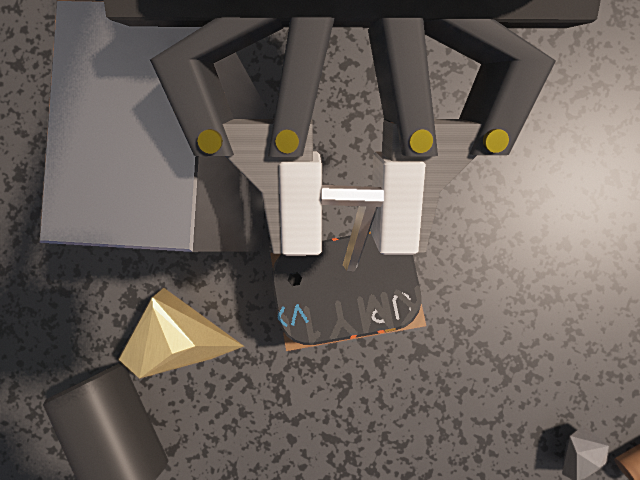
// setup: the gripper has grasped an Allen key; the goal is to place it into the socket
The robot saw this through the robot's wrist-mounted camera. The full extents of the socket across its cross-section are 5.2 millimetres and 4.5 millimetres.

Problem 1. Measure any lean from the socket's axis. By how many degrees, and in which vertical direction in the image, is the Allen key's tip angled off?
23° down

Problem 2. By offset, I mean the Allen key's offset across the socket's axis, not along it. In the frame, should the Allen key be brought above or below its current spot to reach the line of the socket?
Below

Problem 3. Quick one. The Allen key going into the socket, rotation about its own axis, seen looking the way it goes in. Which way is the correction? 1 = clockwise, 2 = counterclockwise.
2

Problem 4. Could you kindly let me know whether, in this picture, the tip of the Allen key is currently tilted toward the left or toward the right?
The tip is tilted toward the left.

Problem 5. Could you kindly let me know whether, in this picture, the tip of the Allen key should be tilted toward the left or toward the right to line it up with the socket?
The tip should be tilted toward the right.

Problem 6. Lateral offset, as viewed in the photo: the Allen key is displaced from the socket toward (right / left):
Right

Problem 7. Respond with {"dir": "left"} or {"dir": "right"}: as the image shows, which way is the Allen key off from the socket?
{"dir": "right"}
